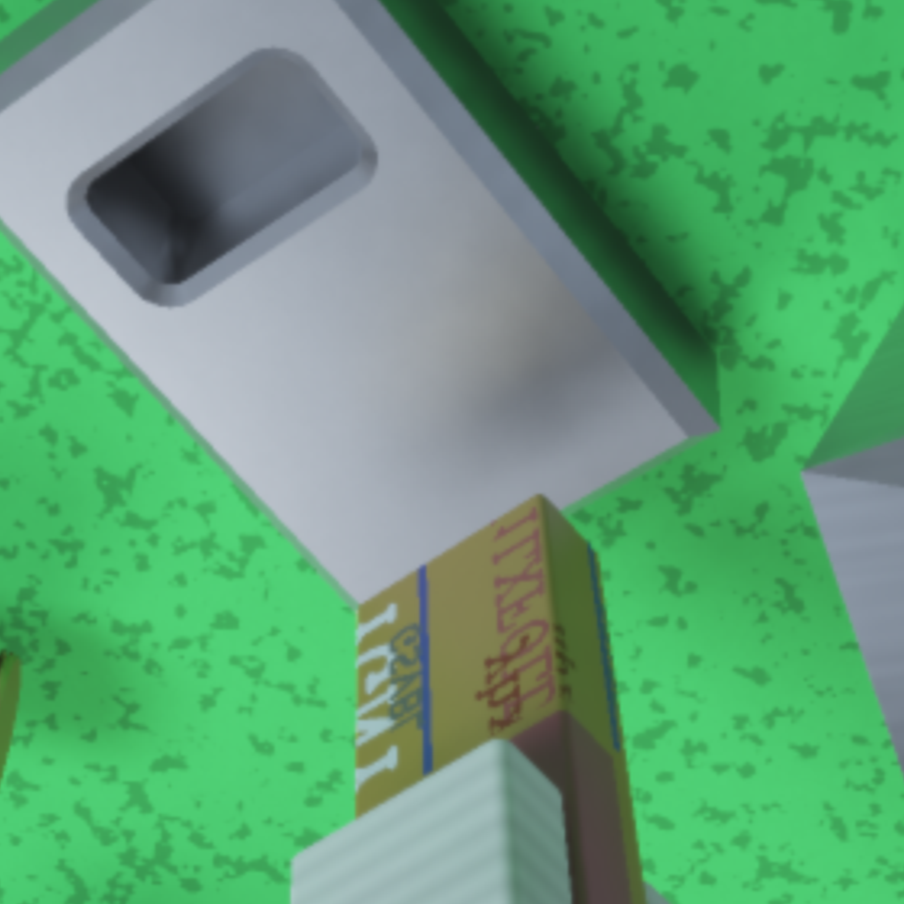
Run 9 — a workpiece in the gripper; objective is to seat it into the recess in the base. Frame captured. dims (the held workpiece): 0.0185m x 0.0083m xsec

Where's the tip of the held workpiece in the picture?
(477, 584)
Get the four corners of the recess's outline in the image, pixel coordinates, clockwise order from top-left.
(71, 200), (280, 53), (371, 163), (163, 302)
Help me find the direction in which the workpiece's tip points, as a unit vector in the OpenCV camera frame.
[0.00, -0.54, 0.84]
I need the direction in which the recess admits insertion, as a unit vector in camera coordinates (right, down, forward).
[0.09, -0.54, 0.83]
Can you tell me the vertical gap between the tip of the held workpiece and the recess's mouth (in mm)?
12 mm
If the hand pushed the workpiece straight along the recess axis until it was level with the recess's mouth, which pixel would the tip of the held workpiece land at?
(485, 498)
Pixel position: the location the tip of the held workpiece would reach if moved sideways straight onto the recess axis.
(194, 256)
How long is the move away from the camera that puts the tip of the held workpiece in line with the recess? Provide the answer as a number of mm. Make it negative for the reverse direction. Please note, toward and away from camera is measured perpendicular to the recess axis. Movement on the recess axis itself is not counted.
-24
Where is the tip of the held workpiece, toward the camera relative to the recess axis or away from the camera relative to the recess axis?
away
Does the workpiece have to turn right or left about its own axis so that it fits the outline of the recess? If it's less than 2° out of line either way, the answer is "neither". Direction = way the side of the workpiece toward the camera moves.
neither
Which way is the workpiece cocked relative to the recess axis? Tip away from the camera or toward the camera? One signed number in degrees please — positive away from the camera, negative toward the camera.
1
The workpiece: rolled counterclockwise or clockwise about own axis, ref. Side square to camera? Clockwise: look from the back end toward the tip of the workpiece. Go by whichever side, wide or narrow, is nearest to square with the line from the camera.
counterclockwise
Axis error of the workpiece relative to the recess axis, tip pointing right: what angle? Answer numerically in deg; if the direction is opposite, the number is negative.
-5
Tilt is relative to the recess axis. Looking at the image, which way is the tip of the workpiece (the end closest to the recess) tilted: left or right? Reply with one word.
left
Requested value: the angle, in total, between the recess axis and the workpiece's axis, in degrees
5°
